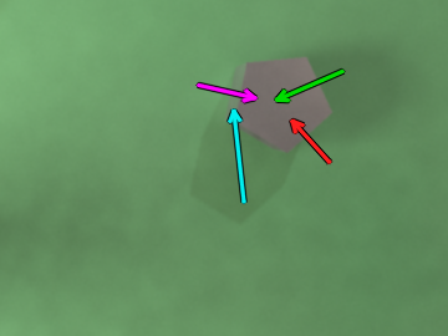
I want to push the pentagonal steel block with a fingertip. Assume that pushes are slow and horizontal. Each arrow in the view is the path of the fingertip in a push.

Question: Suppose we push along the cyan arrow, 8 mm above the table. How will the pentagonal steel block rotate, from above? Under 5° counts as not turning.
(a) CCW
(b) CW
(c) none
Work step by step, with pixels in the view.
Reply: The push goes from (243, 201) to (233, 111).
In the view, it goes mostly up.
The center of mass is at (274, 101).
The push's line passes left of the center of mass.
Pushing up, left of the center of mass, turns it clockwise.
Answer: b
